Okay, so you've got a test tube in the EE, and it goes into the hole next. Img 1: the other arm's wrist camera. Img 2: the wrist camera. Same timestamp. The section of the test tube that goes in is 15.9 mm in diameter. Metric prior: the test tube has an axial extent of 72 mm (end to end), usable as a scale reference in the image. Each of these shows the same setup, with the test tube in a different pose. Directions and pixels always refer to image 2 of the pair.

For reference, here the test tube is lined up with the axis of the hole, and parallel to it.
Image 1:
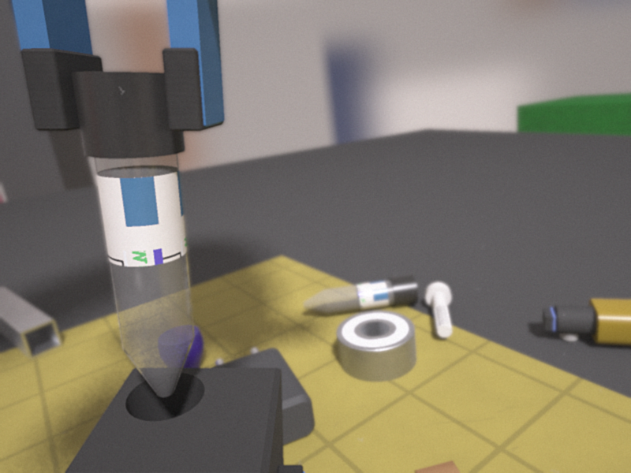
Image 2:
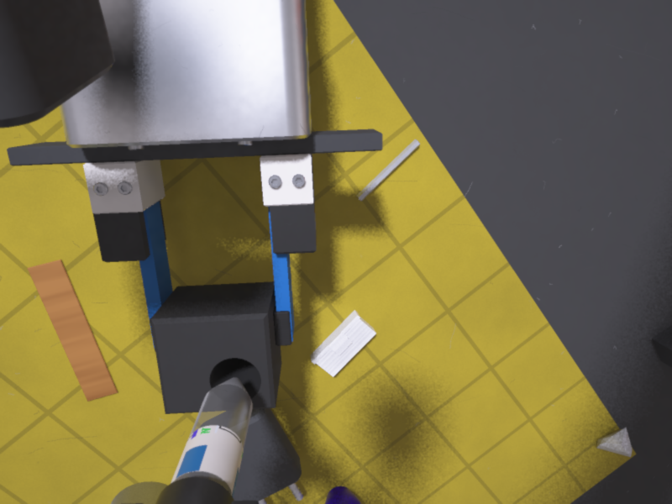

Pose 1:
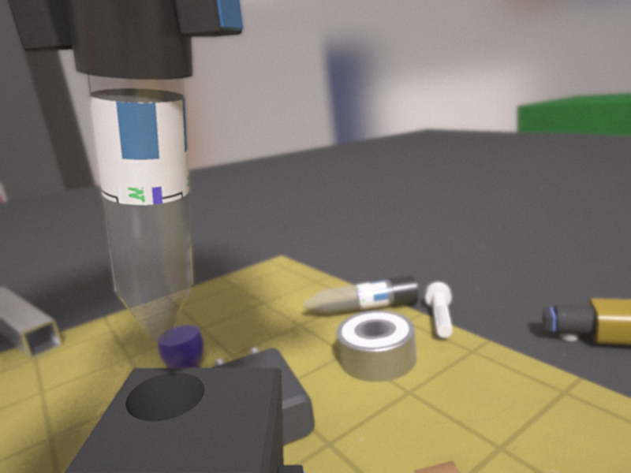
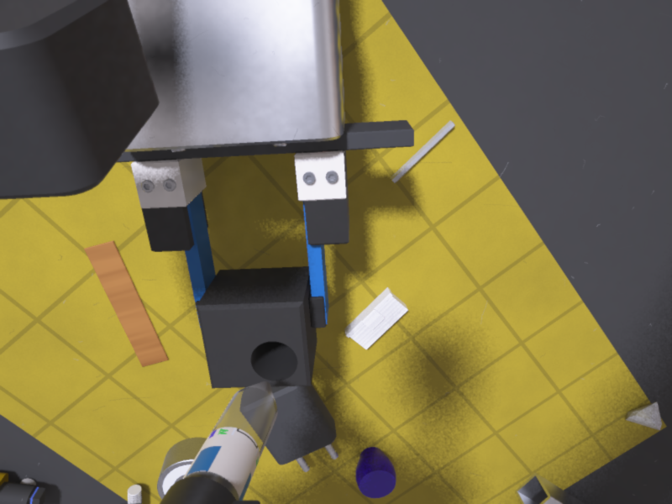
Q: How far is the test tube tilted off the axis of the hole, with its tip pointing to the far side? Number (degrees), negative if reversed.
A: 5.5

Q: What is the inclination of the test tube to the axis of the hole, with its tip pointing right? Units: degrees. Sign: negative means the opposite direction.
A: 6.6

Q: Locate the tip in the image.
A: (265,386)

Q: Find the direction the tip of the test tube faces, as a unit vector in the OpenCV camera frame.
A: [0.12, -0.25, 0.96]

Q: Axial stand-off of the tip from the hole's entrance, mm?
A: 16 mm
